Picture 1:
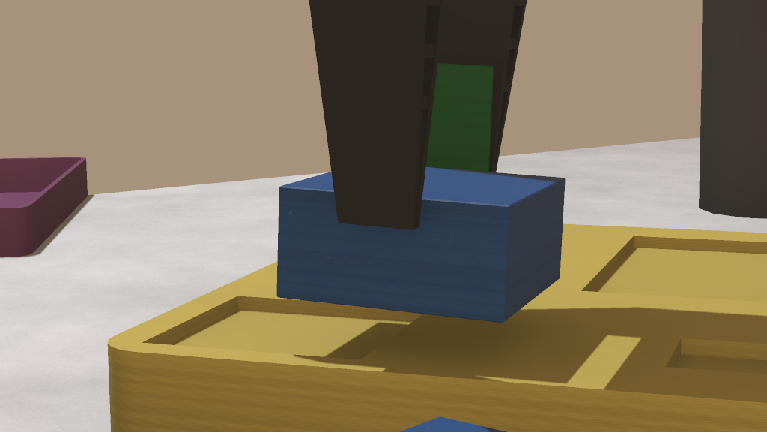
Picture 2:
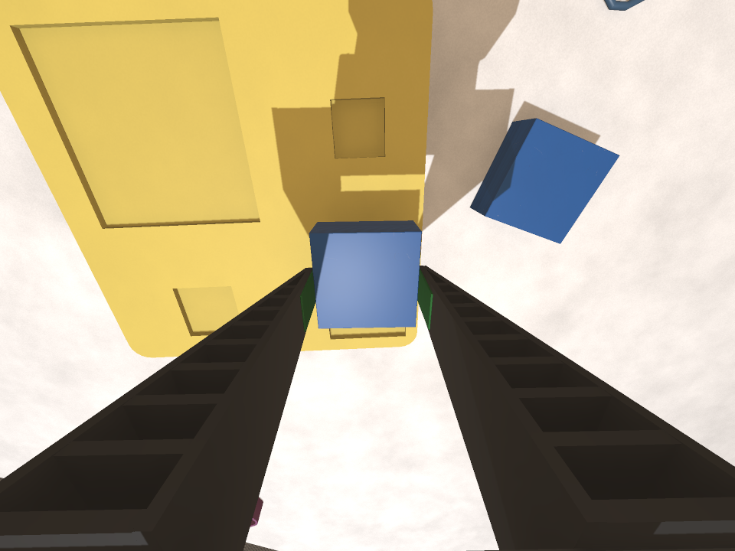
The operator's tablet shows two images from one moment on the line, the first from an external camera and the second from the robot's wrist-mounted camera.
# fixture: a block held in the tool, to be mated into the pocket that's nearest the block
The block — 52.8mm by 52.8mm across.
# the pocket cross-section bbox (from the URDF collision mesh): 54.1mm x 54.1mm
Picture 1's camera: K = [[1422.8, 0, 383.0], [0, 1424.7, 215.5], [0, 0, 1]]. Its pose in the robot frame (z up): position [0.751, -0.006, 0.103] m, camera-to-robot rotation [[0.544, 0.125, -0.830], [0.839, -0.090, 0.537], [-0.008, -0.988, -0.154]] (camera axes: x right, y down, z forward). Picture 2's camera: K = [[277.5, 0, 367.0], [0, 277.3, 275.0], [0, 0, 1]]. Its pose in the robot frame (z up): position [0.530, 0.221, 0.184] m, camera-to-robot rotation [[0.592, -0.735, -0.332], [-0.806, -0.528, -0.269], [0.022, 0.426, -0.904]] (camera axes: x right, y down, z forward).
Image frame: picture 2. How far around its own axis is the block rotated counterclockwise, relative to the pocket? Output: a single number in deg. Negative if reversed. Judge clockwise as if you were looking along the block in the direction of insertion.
-1.4

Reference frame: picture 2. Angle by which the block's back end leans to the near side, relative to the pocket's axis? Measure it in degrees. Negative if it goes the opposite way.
2.3

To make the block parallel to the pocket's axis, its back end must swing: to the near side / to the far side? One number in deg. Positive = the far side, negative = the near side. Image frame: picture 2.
2.3

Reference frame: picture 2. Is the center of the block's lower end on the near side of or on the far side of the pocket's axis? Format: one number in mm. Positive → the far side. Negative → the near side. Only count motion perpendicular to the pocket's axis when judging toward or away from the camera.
-34.1

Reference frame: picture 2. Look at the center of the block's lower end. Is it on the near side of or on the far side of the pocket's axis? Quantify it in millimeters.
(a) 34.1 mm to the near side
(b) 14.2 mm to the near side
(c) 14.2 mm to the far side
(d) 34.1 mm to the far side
a
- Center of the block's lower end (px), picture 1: (424, 287)
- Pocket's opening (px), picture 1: (292, 324)
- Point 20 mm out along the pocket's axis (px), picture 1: (291, 244)
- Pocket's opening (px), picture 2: (366, 305)
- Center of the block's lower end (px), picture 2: (366, 265)
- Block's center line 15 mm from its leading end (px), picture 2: (366, 275)
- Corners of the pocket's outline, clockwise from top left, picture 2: (322, 270), (407, 267), (405, 336), (330, 339)
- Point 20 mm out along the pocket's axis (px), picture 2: (367, 322)
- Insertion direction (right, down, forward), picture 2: [-0.02, -0.43, 0.90]
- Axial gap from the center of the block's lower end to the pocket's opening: 11.3 mm
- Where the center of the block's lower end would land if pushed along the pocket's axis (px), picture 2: (365, 258)
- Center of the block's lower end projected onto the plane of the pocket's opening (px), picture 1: (425, 334)
